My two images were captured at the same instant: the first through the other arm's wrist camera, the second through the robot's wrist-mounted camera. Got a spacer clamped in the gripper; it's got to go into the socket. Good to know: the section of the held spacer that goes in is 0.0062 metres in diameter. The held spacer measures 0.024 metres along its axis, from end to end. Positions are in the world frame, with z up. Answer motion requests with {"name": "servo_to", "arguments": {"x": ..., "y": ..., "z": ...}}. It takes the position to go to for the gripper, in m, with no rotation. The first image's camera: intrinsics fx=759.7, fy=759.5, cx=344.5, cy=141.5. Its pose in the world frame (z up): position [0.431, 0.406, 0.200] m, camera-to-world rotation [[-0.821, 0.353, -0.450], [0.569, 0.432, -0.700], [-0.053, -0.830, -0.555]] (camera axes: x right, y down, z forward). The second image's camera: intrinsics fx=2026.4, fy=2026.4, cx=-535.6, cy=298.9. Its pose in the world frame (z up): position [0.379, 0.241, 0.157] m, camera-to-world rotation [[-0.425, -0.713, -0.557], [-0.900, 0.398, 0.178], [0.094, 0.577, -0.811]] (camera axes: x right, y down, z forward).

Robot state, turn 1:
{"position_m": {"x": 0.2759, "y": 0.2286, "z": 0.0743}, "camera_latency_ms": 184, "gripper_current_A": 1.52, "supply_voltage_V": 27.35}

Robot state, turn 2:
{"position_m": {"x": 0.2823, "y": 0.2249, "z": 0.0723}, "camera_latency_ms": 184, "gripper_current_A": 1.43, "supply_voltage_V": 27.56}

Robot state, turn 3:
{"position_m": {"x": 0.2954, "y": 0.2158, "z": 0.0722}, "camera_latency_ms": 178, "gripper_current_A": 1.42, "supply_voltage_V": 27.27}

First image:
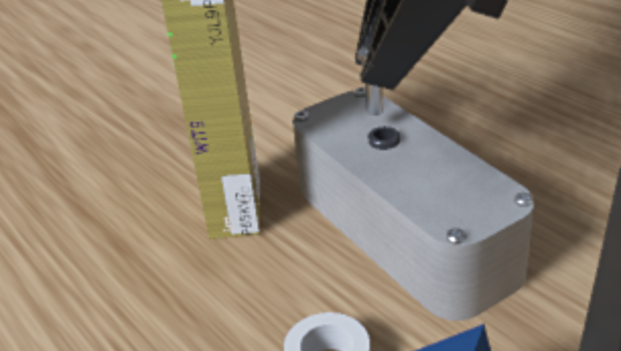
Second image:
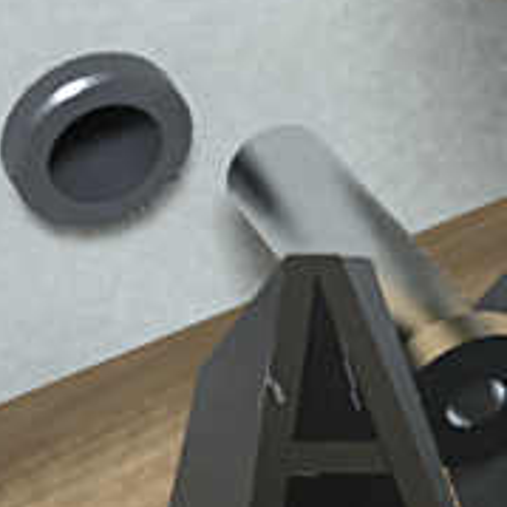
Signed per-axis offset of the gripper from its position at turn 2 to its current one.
{"x": 0.0131, "y": -0.0091, "z": -0.0001}
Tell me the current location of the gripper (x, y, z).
{"x": 0.2954, "y": 0.2158, "z": 0.0722}
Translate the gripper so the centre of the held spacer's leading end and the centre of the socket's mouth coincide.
{"name": "servo_to", "arguments": {"x": 0.2981, "y": 0.2243, "z": 0.0676}}
